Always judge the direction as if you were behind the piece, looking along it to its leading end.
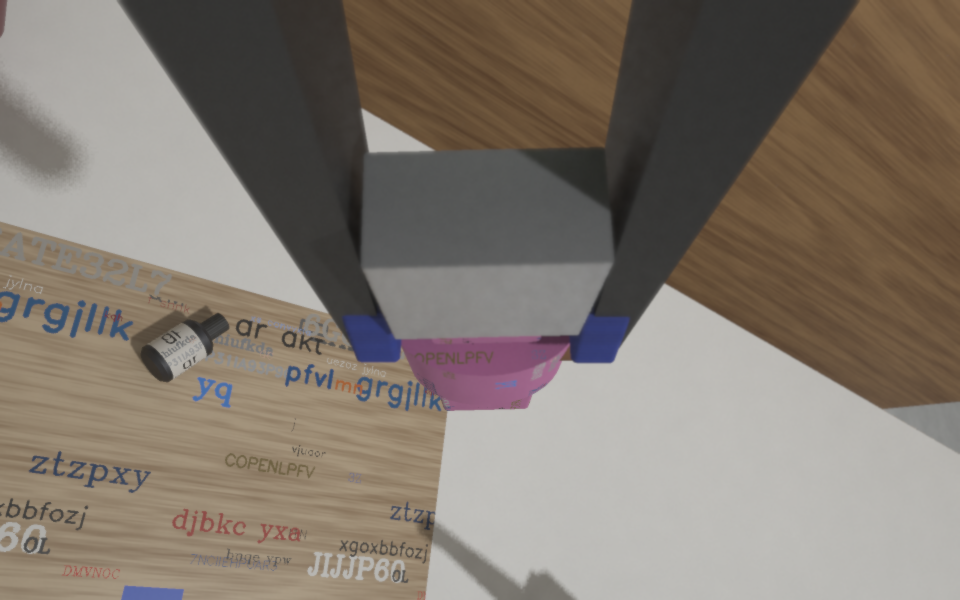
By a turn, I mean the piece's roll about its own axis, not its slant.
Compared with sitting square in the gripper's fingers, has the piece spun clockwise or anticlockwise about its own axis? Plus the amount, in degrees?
2° anticlockwise
